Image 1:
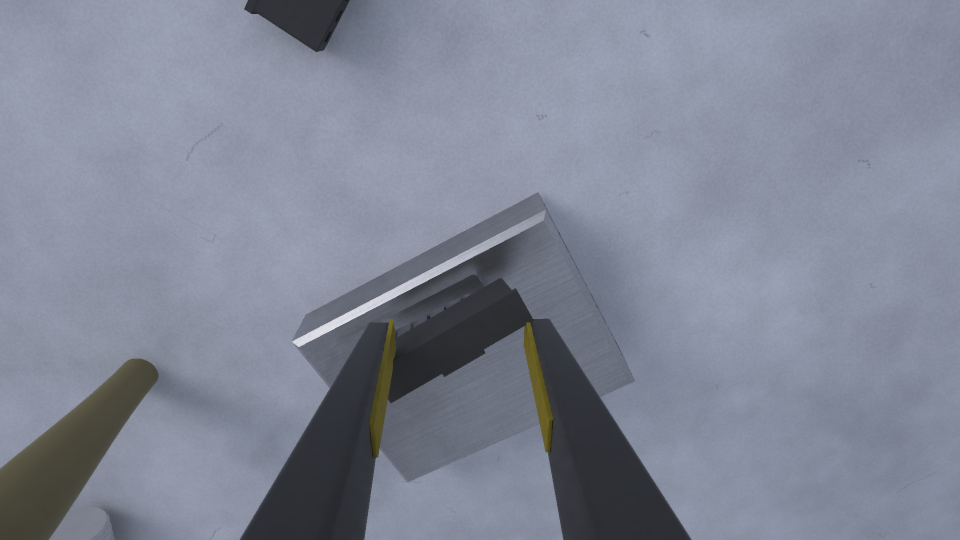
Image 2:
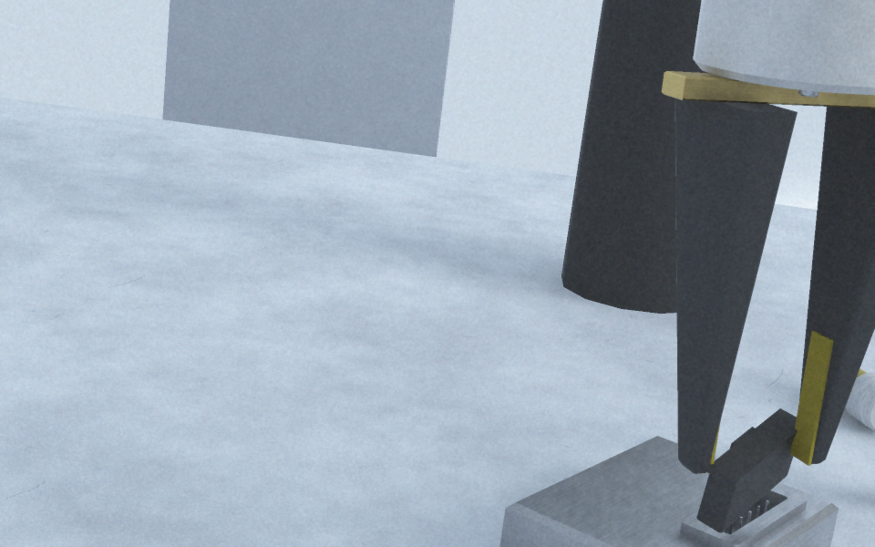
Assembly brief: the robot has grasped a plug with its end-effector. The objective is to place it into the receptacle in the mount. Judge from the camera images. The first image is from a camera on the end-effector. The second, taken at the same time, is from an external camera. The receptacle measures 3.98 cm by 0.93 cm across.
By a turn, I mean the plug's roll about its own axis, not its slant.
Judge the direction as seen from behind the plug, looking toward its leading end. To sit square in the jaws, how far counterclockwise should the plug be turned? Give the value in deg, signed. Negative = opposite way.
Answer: -29
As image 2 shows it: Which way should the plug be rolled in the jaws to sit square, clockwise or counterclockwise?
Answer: clockwise
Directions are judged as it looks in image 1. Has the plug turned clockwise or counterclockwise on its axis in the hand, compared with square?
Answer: counterclockwise
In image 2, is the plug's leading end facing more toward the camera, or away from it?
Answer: away
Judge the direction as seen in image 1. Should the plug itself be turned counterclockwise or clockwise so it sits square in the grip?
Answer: clockwise
